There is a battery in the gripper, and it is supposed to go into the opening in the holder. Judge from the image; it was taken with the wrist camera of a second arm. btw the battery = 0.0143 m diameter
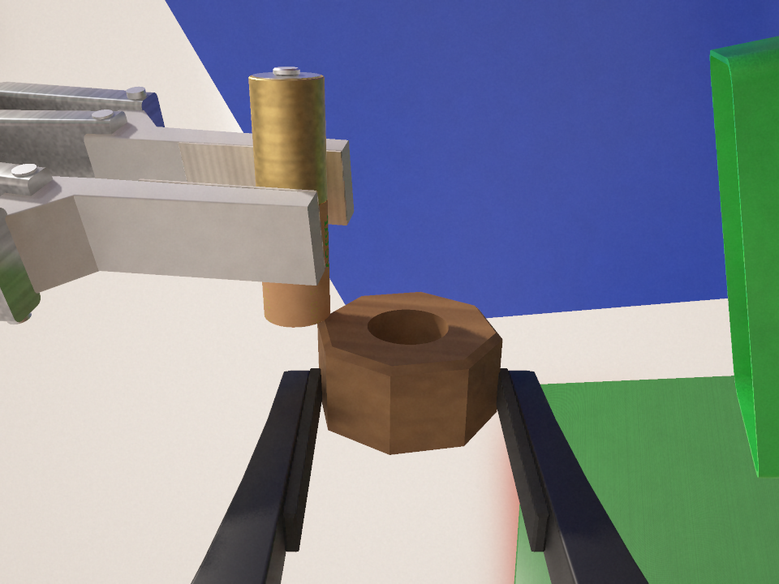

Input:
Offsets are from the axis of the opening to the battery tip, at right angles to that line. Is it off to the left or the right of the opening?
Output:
left

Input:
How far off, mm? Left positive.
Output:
23.6 mm

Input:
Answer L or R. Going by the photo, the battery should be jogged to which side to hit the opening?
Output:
R

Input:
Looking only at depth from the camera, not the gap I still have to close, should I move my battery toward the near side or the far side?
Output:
Toward the near side.

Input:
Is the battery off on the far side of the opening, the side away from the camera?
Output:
Yes
